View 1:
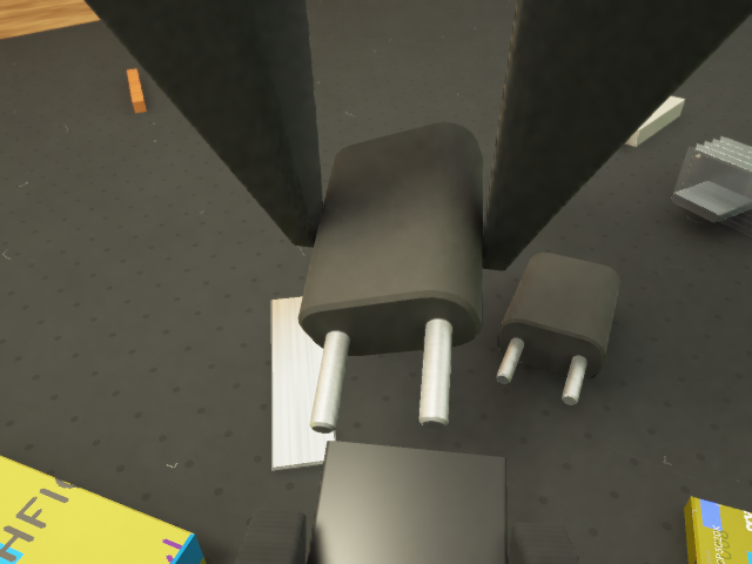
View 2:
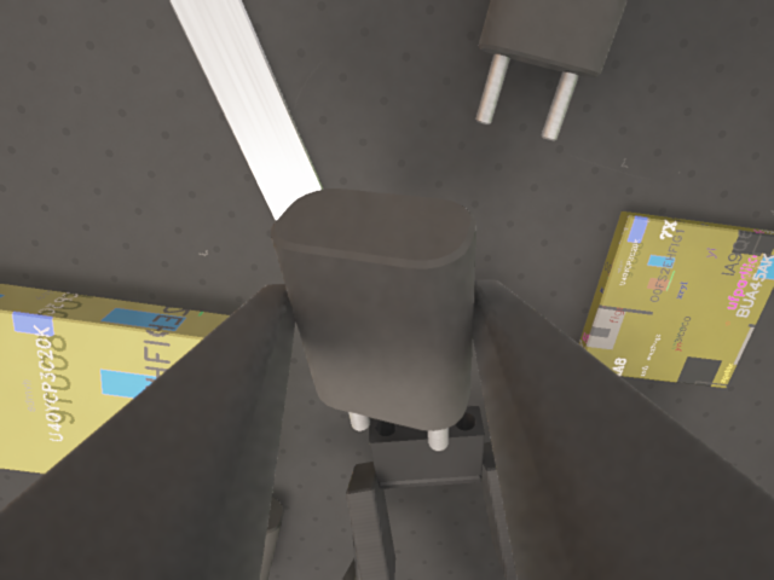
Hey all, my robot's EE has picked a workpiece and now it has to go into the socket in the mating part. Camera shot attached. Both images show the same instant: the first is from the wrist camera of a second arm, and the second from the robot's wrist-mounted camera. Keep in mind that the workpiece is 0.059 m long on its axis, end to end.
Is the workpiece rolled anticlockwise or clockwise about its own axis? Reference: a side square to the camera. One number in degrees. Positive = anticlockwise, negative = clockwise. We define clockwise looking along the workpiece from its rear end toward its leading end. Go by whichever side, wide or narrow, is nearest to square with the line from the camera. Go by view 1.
-26
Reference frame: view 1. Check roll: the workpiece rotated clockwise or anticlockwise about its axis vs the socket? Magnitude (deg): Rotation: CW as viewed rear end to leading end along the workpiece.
20° clockwise
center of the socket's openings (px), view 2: (425, 424)
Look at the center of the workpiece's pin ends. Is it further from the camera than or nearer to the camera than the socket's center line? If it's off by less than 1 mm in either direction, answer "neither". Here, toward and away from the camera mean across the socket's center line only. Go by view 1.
nearer
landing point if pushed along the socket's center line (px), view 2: (399, 439)
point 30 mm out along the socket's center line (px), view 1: (426, 298)
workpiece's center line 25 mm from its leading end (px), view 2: (389, 363)
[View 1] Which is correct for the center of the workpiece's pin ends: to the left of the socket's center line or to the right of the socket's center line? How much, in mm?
6.6 mm left
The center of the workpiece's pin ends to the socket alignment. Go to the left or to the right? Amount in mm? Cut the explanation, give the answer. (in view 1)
6.6 mm right
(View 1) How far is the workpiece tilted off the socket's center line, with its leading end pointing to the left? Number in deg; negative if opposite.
0
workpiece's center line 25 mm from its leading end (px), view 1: (391, 294)
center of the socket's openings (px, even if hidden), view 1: (414, 457)
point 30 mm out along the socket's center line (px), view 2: (419, 339)
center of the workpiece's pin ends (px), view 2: (398, 433)
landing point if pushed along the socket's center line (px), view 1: (373, 445)
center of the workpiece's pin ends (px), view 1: (375, 427)
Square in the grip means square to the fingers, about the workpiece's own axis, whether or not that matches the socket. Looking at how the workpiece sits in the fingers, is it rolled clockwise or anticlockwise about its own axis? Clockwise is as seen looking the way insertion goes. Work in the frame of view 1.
clockwise
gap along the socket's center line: 2.8 mm
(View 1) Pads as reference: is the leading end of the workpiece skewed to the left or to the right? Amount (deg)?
5° right
